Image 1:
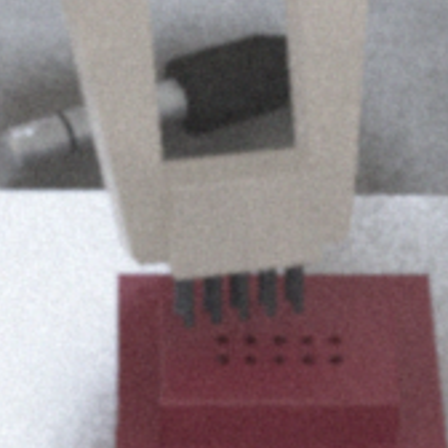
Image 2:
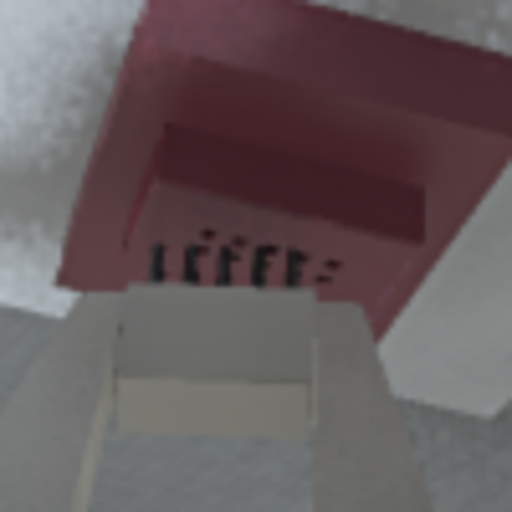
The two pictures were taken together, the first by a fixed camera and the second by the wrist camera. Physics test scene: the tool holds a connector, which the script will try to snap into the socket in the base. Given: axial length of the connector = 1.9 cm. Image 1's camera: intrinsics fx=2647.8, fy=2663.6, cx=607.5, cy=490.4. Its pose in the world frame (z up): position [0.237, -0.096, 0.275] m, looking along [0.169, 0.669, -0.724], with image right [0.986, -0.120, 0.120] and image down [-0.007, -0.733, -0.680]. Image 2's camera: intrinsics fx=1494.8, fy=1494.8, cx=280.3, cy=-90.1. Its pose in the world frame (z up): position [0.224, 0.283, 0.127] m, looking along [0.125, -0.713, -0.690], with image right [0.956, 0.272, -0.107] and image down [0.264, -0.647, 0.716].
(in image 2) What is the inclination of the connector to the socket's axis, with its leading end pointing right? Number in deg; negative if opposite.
-3

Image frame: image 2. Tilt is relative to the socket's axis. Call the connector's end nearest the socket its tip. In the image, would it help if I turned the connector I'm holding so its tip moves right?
Yes

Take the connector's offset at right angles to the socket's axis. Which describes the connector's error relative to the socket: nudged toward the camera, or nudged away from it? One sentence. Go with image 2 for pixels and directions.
It's nudged toward the camera.

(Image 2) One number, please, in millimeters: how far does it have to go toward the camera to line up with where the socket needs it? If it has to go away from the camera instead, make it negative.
-4 mm

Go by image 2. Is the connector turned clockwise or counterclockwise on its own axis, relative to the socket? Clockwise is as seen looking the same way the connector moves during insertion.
counterclockwise

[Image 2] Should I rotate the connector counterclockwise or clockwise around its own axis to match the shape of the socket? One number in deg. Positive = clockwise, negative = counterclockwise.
+16

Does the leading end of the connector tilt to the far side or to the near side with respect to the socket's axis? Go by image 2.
far side

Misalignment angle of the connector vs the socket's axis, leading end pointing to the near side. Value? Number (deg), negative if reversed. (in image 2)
-16
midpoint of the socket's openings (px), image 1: [278, 348]
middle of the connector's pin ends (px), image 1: [239, 312]
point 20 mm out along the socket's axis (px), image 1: [283, 227]
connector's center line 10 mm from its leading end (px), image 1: [239, 238]
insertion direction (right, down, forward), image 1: [-0.12, 0.68, 0.72]
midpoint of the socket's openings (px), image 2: [266, 257]
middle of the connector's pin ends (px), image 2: [225, 262]
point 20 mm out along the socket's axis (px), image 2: [243, 434]
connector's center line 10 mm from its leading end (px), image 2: [219, 333]
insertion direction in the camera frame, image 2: [0.11, -0.72, 0.69]
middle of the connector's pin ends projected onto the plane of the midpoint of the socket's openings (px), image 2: [230, 234]
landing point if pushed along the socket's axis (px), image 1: [239, 332]

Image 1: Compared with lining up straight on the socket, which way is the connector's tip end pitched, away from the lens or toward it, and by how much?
Toward the lens, 16°

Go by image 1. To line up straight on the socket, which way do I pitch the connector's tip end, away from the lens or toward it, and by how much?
Away from the lens, 16°
